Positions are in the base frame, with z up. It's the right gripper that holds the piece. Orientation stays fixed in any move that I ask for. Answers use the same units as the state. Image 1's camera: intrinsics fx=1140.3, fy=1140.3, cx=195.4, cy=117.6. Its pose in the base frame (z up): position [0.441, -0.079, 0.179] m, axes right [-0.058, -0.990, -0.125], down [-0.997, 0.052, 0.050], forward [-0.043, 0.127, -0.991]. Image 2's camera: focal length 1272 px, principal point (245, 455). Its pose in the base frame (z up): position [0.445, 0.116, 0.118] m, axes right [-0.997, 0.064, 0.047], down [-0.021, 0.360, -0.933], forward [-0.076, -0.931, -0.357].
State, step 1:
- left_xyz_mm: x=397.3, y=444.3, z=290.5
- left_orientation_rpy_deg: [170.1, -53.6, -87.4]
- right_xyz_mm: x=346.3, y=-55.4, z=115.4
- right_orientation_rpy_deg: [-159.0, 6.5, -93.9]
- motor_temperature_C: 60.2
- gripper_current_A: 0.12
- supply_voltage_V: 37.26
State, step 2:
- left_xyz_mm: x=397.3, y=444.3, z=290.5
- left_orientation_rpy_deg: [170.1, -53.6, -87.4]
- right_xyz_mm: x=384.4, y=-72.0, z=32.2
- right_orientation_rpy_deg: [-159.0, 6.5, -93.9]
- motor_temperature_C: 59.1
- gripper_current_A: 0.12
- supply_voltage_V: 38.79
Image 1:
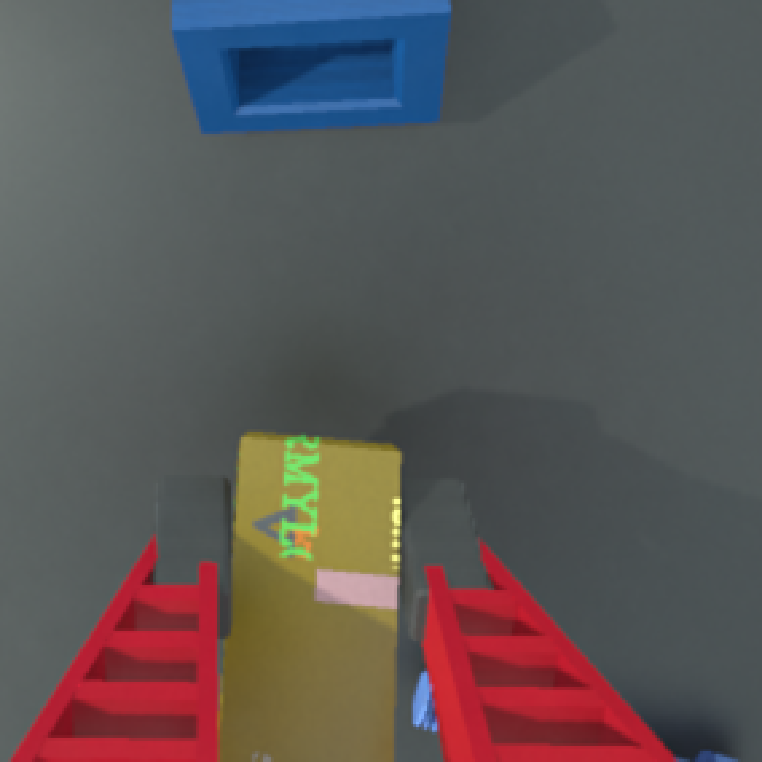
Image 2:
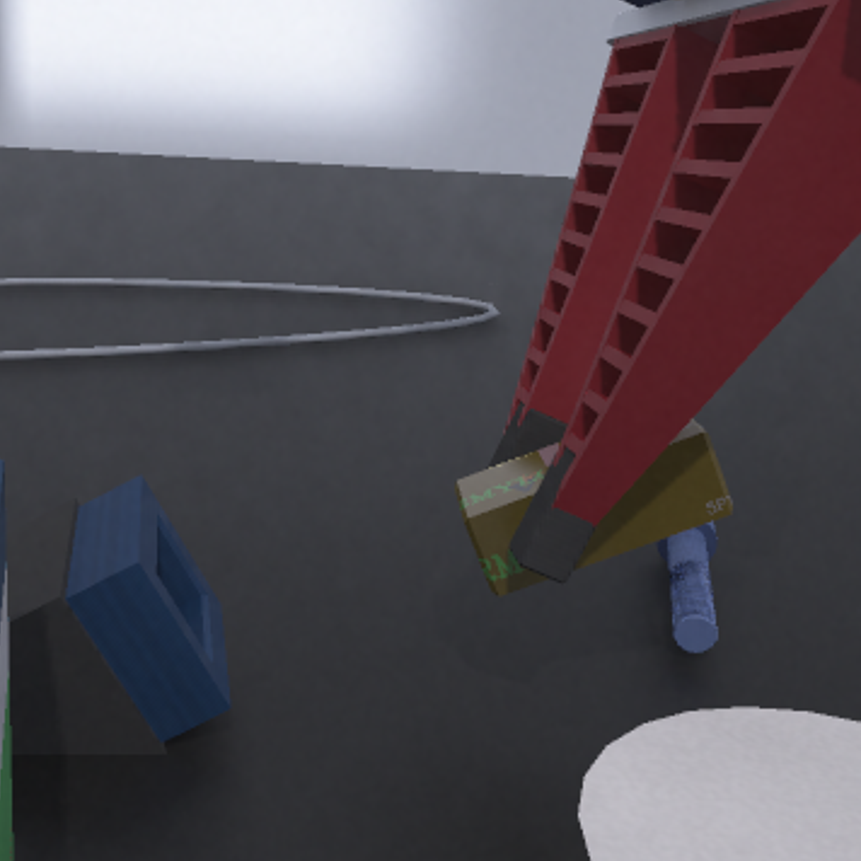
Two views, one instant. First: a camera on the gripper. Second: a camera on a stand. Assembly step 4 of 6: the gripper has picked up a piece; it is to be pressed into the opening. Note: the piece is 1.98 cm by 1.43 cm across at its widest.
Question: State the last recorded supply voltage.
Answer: 38.79 V
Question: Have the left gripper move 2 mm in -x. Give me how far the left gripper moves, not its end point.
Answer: x=-2.0, y=0.0, z=0.0
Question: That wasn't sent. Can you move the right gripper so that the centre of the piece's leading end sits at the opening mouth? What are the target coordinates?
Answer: x=432.0, y=-74.1, z=21.7
